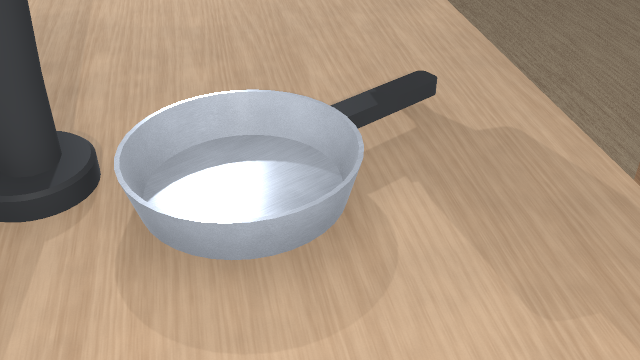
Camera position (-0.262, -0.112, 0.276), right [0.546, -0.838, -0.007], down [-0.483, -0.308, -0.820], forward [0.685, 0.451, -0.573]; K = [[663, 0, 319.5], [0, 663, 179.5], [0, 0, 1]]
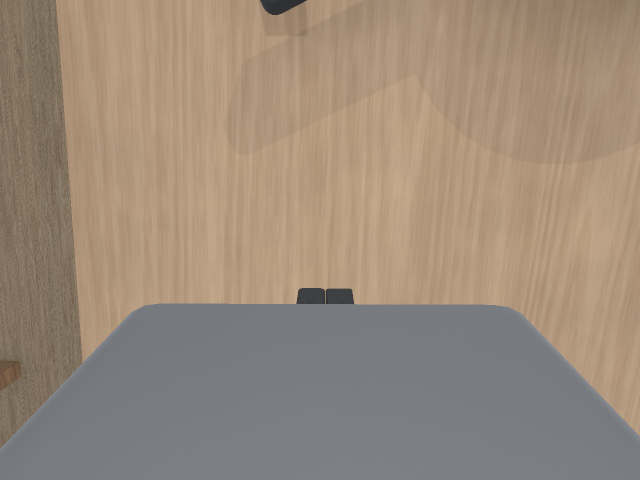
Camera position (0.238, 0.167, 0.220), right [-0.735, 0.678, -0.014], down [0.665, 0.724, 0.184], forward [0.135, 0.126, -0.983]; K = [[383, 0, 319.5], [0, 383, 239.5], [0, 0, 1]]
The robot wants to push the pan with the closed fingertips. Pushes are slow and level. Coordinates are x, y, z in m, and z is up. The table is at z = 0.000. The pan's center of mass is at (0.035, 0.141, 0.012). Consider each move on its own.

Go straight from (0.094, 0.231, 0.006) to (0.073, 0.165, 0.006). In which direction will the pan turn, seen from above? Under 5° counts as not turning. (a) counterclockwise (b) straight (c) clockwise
c

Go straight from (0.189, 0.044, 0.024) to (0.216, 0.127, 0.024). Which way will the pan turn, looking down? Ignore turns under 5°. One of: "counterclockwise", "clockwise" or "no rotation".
counterclockwise

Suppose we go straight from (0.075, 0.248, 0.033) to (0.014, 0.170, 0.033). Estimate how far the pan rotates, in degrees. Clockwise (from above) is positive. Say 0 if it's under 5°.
-19

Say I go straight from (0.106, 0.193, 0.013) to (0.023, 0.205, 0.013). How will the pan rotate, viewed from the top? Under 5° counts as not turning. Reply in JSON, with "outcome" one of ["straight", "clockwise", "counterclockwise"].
{"outcome": "counterclockwise"}
